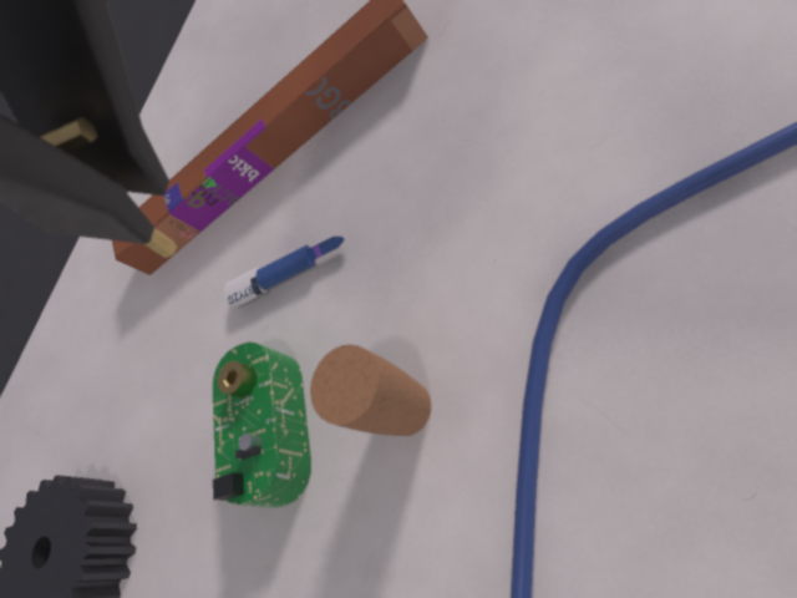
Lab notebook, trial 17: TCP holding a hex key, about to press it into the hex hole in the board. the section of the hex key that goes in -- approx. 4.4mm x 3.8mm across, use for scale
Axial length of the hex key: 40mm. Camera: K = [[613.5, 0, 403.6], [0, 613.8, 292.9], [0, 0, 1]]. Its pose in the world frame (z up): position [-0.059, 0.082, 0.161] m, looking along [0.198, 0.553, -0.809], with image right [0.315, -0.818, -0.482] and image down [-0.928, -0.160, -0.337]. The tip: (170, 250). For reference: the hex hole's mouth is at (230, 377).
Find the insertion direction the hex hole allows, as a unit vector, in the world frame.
[0.00, 0.00, -1.00]
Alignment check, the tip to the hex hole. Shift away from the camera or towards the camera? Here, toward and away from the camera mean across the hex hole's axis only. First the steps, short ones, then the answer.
Tip at (170, 250), hex hole at (230, 377)
Gap along the axis ≈ 51.8 mm
Pushed straight in, it lands at (306, 318)
Its miss has a component of 46.3 px towards the camera
Scale that way ≈ 2.36 px/mm
Offset = 46.3 / 2.36 = 19.6 mm
=> away
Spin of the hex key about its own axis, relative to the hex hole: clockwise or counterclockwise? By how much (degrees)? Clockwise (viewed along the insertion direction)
Hard to tell from this view: probably between 17° clockwise and 13° counterclockwise. A closer look or another angle would help.
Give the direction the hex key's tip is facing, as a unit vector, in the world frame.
[-0.09, 0.12, -0.99]
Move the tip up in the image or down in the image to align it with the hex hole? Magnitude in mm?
down, 25.1 mm
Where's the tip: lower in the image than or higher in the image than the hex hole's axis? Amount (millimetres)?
higher, 25.1 mm
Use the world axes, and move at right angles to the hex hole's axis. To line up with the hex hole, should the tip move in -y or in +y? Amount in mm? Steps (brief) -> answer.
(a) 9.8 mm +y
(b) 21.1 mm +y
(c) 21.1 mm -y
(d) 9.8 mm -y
Move down in the image ≈ 25.1 mm, along [-1.00, 0.06, 0.00]
Move away from the camera ≈ 19.6 mm, along [0.06, 1.00, 0.00]
y: 25.1 × 0.06 + 19.6 × 1.0 = 21.1 mm
=> b
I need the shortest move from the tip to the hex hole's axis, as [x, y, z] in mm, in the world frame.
[-23.9, 21.2, 0.0]
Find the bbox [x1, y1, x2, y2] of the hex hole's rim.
[224, 369, 236, 384]
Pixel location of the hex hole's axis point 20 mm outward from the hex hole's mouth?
(180, 361)
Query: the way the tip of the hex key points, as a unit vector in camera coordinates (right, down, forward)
[0.35, 0.39, 0.85]
